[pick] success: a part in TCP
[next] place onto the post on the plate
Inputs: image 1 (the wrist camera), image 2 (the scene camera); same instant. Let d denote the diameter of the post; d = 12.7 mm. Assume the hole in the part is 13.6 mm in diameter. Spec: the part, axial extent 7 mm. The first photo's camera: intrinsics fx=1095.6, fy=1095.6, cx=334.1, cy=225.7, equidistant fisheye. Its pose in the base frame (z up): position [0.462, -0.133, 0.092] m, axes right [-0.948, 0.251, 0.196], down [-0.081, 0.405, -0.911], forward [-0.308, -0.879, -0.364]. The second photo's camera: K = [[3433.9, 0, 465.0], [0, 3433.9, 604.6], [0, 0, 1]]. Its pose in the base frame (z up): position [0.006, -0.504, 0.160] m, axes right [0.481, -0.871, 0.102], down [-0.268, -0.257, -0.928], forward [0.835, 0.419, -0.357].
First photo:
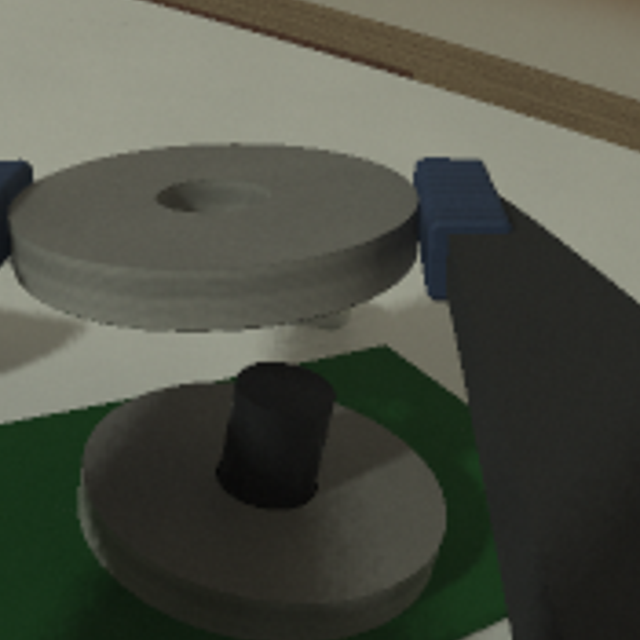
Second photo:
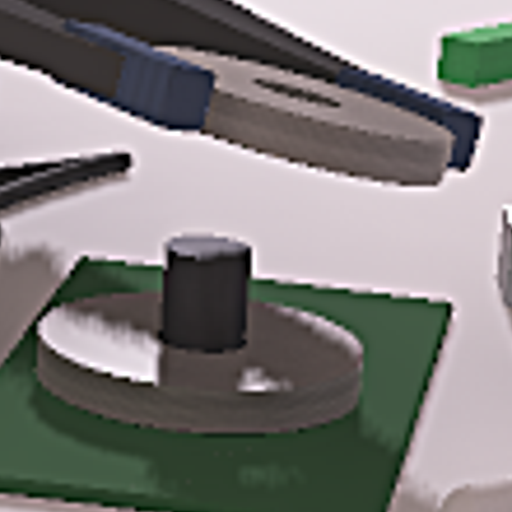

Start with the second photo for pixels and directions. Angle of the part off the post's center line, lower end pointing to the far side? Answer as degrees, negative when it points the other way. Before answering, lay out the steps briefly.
If it were straight, the part would be seen about 76° from end-on
It's seen about 83° from end-on
Its top leans 83 - 76 = 7° to the far side, so its lower end points to the near side
So: -7
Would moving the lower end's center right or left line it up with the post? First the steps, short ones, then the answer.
Lower end at (284,138), post at (209,247)
Gap along the axis ≈ 15.8 mm
Pushed straight on, it lands at (276,241)
Its miss has a component of 66.1 px right
Scale that way ≈ 6.75 px/mm
Offset = 66.1 / 6.75 = 9.8 mm
So: Left
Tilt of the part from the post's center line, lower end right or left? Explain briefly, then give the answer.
Lower end at (284,138)
10 mm back along its center line: (302,72)
If it were straight, that would be at (290,71)
The difference has a component of 12.1 px right
At about 6.82 px/mm, that's 12.1 / 6.82 = 1.8 mm
Its top leans asin(1.8 / 10) = 10° that way, so its lower end points left
So: Left
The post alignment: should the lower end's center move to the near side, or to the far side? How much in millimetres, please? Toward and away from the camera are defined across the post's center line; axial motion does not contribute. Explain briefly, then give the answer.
The second photo: lower end at (284,138), post at (209,247)
The first photo: lower end at (215,249), post at (285,387)
Let g be the gap along the axis, d the offset away from the second photo's camera, and s the offset to the right in the second photo
s ≈ 9.8 mm
In the second photo it looks 17.0 mm out along the axis: 0.96 g + 0.27 d = 17.0
In the first photo it looks -11.7 mm across the axis (right is positive): -0.65 d - 0.76 s = -11.7
Solving: g = 15.9 mm, d = 6.5 mm
So: Near side, 6.5 mm
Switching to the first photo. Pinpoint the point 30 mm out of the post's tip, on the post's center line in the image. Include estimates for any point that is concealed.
(333,163)
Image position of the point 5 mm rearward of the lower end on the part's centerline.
(213,210)
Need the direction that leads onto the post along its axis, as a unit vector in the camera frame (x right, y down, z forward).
[-0.20, 0.91, 0.36]
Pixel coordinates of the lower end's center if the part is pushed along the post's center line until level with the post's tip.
(196,363)
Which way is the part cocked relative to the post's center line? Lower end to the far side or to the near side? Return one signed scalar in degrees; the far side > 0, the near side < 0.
-3
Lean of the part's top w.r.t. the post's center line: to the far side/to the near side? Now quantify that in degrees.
Far side, 3 degrees
